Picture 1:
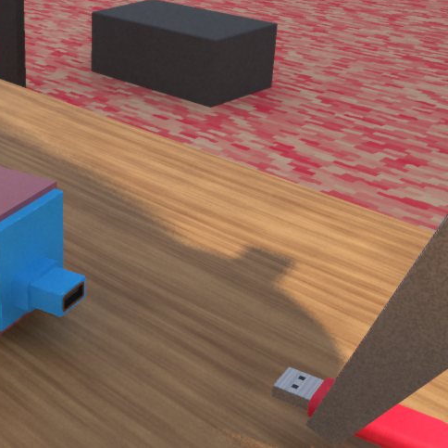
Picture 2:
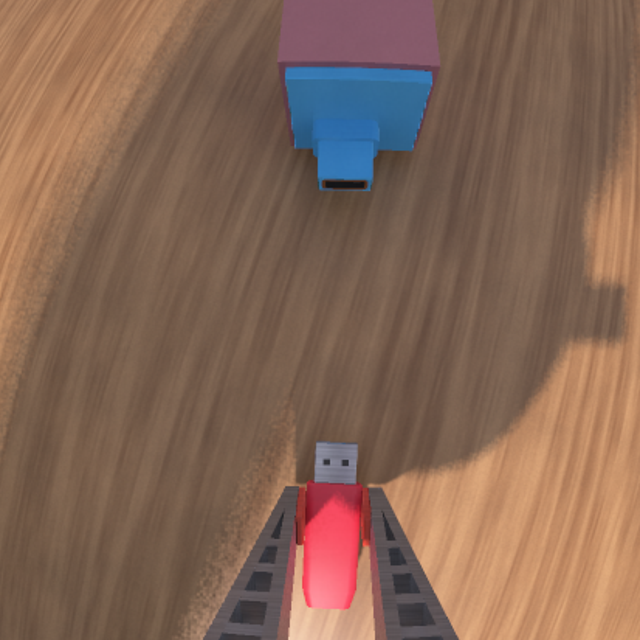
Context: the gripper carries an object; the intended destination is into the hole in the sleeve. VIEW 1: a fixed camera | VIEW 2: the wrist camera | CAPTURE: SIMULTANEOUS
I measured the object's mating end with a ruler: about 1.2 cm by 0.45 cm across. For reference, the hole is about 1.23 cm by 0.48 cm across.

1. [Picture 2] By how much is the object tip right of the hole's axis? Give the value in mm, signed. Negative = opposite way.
-1

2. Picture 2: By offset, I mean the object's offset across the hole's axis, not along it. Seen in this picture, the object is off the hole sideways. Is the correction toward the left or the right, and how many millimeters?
Toward the right, 1 mm

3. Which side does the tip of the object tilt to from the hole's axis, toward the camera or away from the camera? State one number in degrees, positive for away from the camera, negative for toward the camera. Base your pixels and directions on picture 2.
-1.3

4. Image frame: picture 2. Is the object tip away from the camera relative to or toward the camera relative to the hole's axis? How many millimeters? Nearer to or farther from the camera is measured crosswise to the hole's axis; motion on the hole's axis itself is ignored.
Away, 4 mm

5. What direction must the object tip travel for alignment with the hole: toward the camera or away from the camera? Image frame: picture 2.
Toward

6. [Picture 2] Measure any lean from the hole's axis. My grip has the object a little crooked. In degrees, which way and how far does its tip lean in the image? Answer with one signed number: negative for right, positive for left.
-2.2°

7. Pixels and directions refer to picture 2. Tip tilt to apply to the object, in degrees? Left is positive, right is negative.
+2.2°
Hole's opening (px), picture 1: (73, 296)
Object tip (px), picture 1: (279, 381)
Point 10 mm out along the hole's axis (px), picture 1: (97, 304)
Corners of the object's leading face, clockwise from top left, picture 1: (288, 366), (286, 377), (271, 396), (272, 384)
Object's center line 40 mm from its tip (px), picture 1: (413, 434)
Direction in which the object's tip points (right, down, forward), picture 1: [-0.77, -0.26, 0.58]
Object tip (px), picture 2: (336, 442)
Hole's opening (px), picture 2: (344, 184)
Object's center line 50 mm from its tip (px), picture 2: (328, 601)
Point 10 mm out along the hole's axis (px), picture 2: (344, 214)
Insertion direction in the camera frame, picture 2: [0.01, -0.98, 0.19]
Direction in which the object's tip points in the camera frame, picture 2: [0.05, -0.99, 0.16]
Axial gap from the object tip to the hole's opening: 78 mm
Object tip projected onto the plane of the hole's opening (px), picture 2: (340, 189)
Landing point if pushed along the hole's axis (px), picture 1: (71, 307)

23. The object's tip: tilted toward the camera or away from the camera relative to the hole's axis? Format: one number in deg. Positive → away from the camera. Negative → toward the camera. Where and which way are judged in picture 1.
1.0
